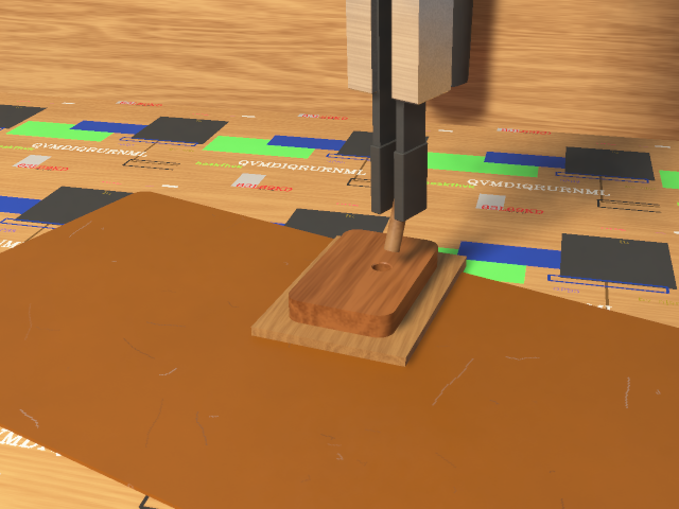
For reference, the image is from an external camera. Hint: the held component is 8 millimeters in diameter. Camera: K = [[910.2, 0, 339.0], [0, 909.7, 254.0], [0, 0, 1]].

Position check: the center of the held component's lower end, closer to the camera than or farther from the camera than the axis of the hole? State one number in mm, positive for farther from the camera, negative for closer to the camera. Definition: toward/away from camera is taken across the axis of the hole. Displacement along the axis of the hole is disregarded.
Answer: -0.5
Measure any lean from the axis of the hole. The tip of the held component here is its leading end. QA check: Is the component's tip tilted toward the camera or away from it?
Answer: The tip is tilted 17° toward the camera.
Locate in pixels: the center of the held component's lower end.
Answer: (391, 250)
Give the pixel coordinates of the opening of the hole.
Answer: (381, 266)
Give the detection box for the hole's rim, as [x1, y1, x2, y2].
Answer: [372, 262, 391, 270]
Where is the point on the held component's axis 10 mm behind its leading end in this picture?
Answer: (395, 230)
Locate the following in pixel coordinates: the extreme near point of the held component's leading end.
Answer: (392, 251)
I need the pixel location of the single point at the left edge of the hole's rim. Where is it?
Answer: (372, 266)
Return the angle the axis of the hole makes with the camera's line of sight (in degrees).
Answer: 64
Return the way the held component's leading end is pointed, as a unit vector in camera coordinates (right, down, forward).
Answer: [-0.19, 0.97, 0.16]
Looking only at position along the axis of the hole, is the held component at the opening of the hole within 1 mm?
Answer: No
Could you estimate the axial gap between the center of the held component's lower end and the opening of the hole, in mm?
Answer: 9.4
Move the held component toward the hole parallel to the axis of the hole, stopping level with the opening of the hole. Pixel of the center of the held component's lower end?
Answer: (391, 267)
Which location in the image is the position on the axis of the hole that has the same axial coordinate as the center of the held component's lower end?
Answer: (382, 249)
